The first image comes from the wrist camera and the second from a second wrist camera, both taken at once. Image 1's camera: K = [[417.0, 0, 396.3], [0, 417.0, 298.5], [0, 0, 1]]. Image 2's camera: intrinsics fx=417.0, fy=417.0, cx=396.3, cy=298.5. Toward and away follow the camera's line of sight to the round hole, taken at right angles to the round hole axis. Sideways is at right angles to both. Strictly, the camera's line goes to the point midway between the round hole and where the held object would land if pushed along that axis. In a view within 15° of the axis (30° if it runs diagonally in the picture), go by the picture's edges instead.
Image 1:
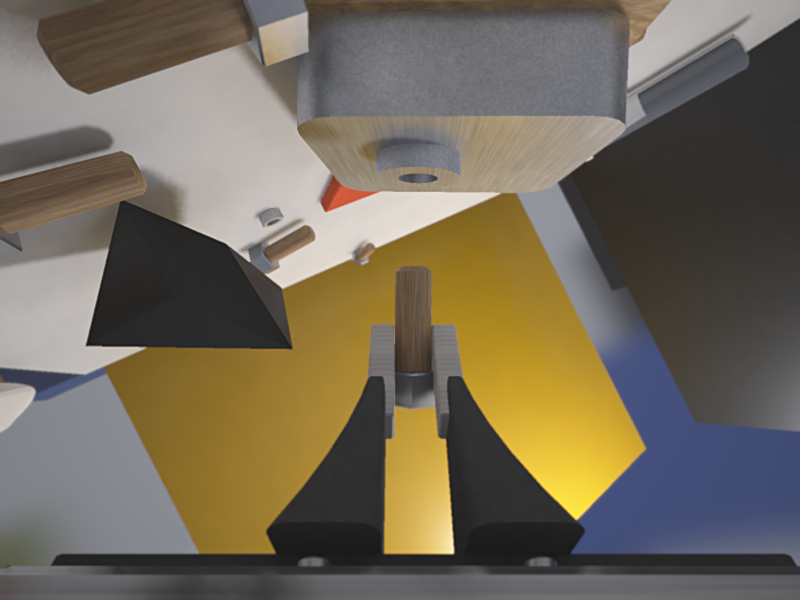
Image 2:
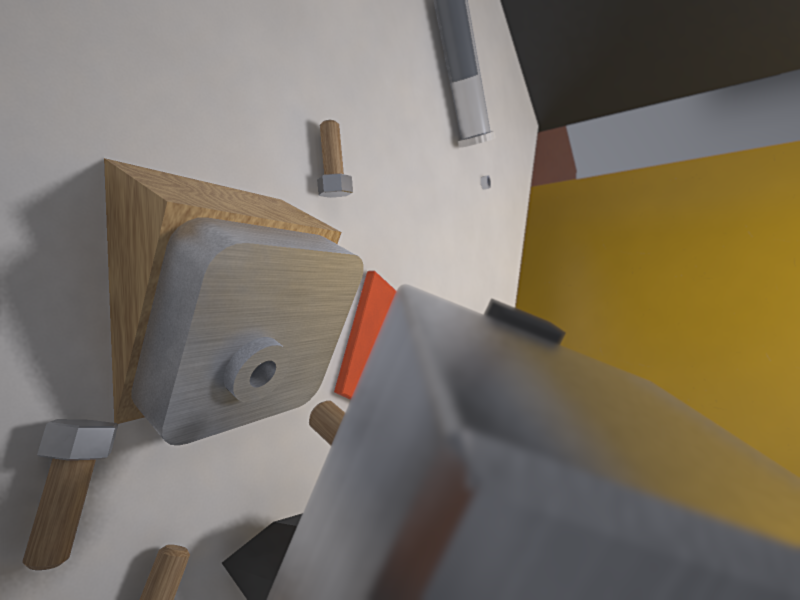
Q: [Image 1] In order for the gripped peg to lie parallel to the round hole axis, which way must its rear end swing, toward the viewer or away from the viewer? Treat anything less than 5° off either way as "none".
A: none
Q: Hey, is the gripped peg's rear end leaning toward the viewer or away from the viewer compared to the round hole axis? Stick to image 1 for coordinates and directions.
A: toward
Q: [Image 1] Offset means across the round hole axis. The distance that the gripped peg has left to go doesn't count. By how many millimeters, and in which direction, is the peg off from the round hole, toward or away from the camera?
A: 5.0 mm away from the camera
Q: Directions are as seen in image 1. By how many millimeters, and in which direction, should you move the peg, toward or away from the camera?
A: 5.0 mm toward the camera
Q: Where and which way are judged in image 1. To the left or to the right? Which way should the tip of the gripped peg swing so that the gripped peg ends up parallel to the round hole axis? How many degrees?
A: right, 1°
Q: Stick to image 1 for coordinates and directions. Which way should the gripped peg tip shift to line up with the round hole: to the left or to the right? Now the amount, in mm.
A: right, 0.6 mm
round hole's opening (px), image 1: (418, 178)
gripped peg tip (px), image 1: (413, 267)
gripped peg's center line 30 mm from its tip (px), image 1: (412, 373)
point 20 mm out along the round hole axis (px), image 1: (416, 253)
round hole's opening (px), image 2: (263, 374)
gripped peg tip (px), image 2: (318, 411)
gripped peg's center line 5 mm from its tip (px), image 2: (328, 420)
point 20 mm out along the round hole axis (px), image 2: (301, 407)
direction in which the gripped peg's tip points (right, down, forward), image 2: [-0.74, -0.43, 0.52]
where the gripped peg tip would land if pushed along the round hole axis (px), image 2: (274, 373)
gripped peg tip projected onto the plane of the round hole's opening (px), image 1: (415, 182)
